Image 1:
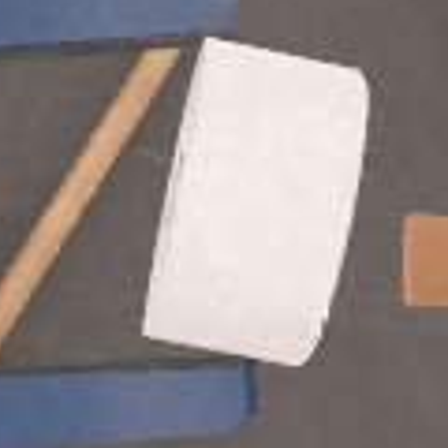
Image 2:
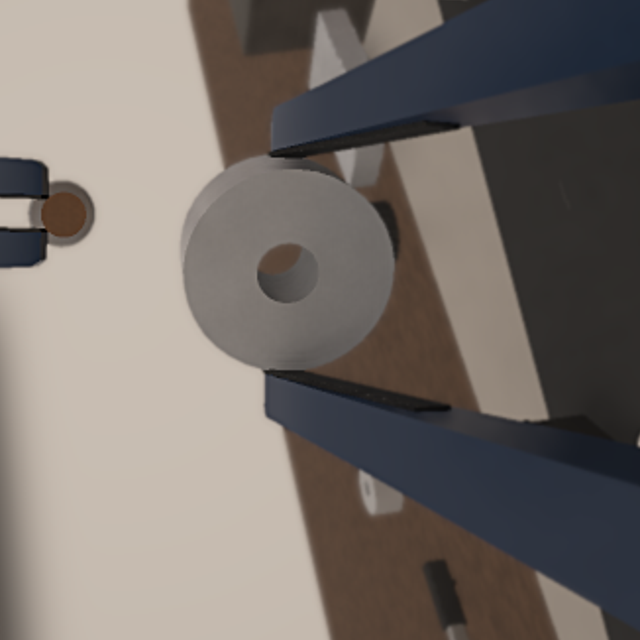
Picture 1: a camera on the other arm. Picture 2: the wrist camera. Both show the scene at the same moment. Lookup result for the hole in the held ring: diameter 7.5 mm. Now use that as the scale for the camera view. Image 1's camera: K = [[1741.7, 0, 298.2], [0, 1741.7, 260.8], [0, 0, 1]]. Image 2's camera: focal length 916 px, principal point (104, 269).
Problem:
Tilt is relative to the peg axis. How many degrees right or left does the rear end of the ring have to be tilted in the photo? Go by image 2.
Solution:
6° right.
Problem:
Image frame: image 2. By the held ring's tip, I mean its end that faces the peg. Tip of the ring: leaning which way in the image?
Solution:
Right
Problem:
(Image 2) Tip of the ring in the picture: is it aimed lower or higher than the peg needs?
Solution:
higher
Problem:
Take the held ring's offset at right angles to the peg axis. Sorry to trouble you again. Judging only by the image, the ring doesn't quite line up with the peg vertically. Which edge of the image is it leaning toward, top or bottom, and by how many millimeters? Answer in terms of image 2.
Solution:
Bottom, 4.4 mm
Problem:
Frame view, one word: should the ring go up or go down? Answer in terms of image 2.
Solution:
up
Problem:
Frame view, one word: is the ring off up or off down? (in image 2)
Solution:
down
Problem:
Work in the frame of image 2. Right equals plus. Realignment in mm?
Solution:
-28.5 mm
